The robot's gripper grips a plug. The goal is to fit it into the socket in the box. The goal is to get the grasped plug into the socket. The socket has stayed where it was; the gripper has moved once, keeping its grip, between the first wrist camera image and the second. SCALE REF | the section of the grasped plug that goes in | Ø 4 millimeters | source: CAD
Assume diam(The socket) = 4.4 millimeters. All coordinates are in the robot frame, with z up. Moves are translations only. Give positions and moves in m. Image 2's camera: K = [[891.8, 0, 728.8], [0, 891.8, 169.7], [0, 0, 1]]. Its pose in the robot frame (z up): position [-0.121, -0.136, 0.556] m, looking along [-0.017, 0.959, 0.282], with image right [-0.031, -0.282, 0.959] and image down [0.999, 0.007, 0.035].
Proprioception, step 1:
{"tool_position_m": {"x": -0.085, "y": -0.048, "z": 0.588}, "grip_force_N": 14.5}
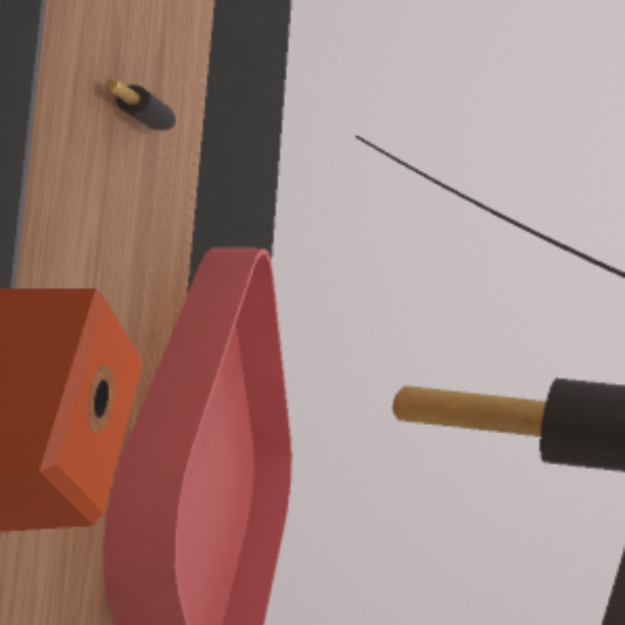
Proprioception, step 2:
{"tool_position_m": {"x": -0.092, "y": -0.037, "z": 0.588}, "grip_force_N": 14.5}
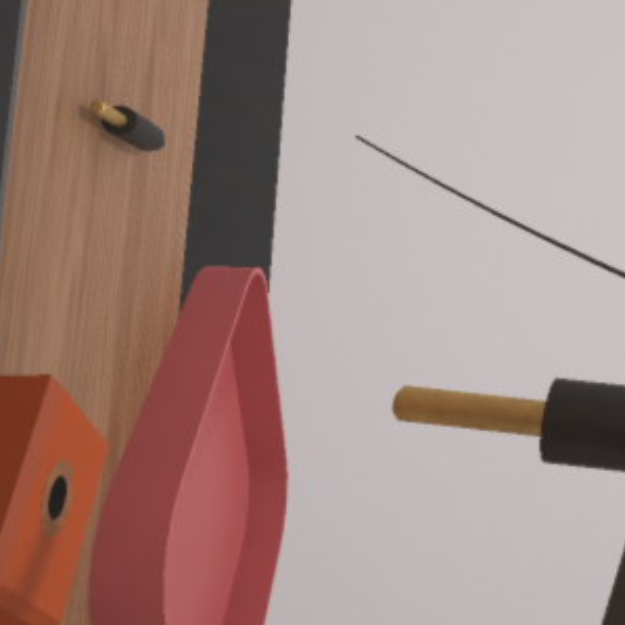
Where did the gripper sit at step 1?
{"x": -0.085, "y": -0.048, "z": 0.588}
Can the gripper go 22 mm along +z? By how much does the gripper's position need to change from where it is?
{"x": 0.000, "y": 0.000, "z": 0.022}
